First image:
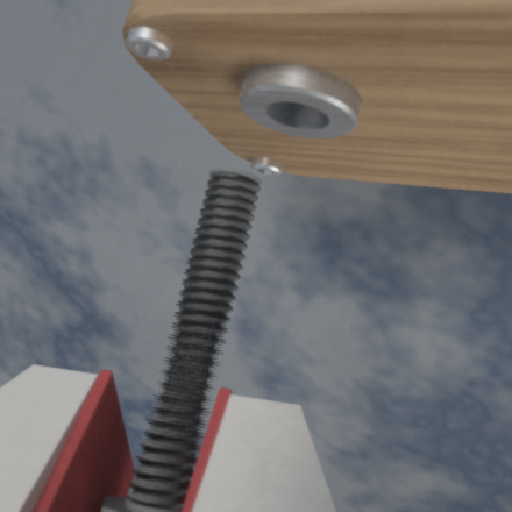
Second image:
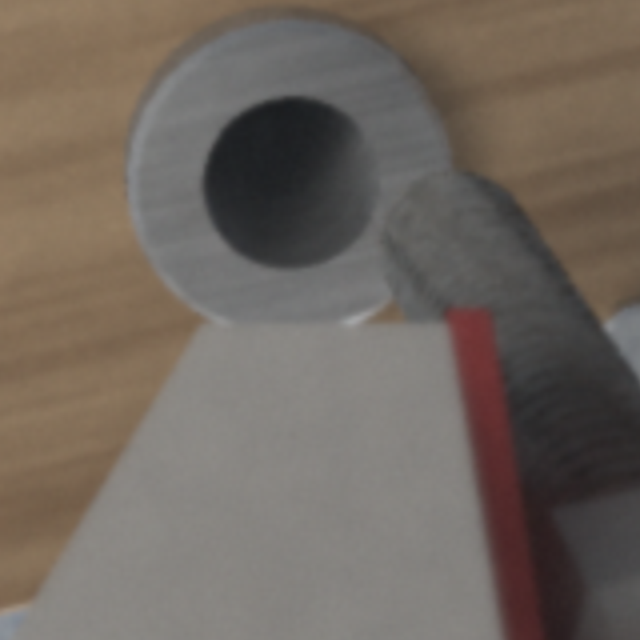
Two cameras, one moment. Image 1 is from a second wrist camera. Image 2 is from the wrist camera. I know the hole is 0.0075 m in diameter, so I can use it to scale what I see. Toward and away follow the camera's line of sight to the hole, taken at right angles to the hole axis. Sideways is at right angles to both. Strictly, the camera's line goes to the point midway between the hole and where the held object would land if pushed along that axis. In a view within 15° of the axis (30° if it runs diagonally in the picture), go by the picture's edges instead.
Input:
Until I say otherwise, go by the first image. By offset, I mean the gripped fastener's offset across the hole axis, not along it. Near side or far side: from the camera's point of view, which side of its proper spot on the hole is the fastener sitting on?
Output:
Far side
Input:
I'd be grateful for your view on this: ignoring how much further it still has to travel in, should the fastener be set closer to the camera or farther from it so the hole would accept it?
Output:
closer
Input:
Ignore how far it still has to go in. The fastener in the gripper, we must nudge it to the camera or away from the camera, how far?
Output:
To the camera, 1.2 mm.
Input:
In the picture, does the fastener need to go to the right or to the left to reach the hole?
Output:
It needs to go to the right.
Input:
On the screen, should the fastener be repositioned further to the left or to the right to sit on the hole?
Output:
It should be repositioned further to the right.
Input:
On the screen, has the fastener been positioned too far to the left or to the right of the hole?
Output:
It has been positioned too far to the left.
